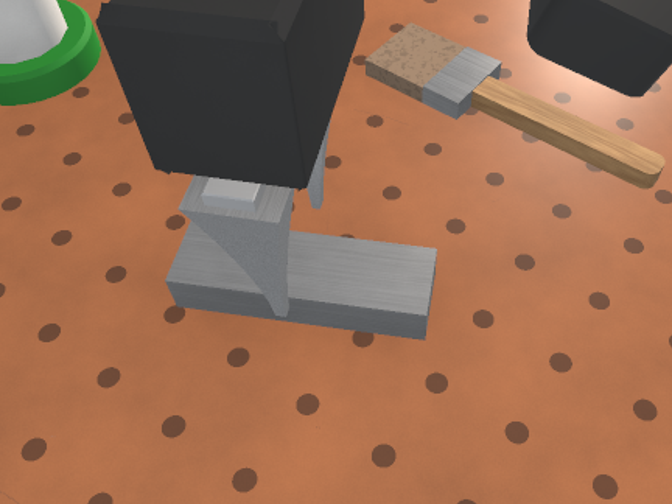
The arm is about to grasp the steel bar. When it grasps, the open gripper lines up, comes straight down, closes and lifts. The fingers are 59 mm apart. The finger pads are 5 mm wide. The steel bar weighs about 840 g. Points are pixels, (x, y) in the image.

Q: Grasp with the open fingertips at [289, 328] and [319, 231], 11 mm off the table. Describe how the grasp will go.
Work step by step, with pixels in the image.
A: Way in: clear.
The fingers overlap it by 11 mm from their tips.
Width at the pads: 38 mm
Once gripped, the pads press on it head-on.
Weight: about 840 g
Center of mass: [305, 277], 0 mm horizontally from the middle of where it's gripped
The pads can hold that.
Answer: It's held firmly, and lifts cleanly.
